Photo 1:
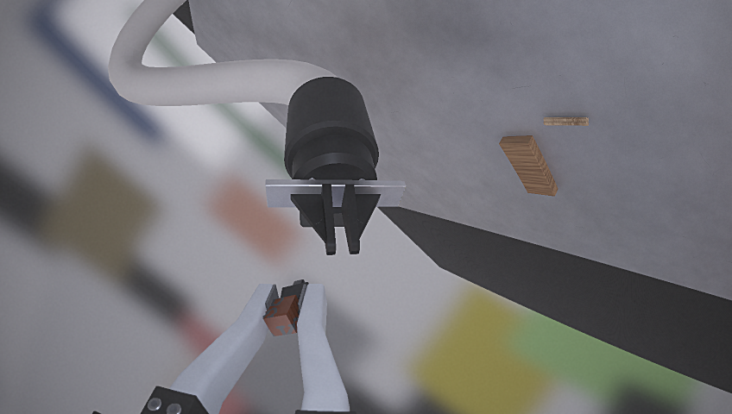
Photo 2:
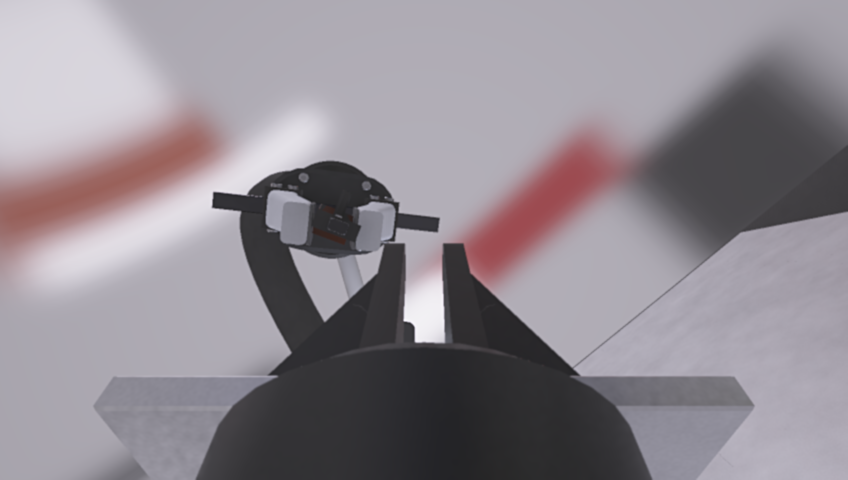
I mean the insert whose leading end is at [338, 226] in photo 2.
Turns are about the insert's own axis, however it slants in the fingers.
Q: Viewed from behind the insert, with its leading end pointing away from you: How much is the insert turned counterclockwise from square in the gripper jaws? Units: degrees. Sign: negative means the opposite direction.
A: +15
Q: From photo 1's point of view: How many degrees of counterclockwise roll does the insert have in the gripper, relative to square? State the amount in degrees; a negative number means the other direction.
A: +15
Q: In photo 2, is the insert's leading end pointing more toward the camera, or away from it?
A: toward
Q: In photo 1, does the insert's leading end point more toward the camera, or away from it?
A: away
